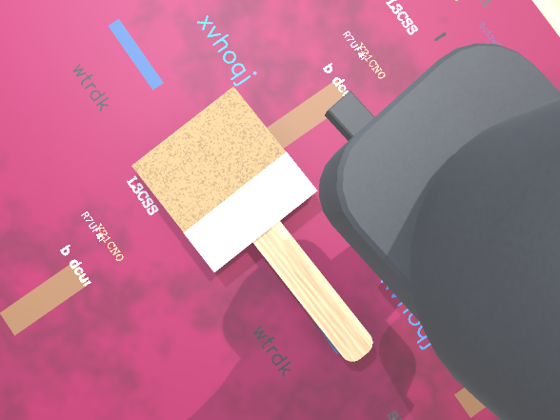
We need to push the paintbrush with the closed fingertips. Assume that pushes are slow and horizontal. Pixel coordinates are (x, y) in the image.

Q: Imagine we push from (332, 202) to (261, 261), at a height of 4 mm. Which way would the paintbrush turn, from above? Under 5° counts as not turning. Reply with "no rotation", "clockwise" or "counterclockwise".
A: clockwise
